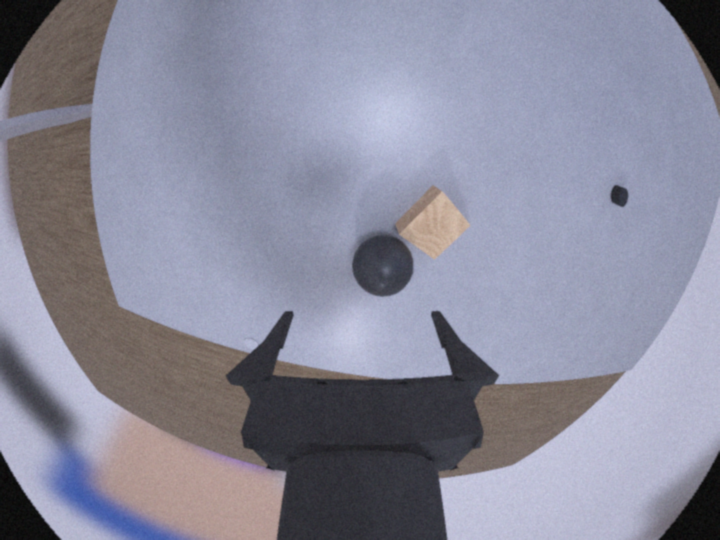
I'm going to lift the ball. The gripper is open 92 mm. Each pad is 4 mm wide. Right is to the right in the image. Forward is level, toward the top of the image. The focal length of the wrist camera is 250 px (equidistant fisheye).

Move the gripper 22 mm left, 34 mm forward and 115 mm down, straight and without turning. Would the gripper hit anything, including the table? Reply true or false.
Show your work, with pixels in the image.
Path of the gripper's tip: [362, 314] to [340, 212]
Height above the table: 134 mm to 20 mm
Nothing is in the way.
Answer: false

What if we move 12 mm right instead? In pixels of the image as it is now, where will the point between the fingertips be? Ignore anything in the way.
[380, 314]

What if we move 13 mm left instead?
[342, 314]

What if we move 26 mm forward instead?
[362, 280]

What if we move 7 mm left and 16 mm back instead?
[351, 331]

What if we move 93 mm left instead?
[232, 309]

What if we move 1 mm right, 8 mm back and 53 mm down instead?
[363, 281]

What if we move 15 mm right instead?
[384, 313]

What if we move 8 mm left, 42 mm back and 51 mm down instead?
[352, 314]
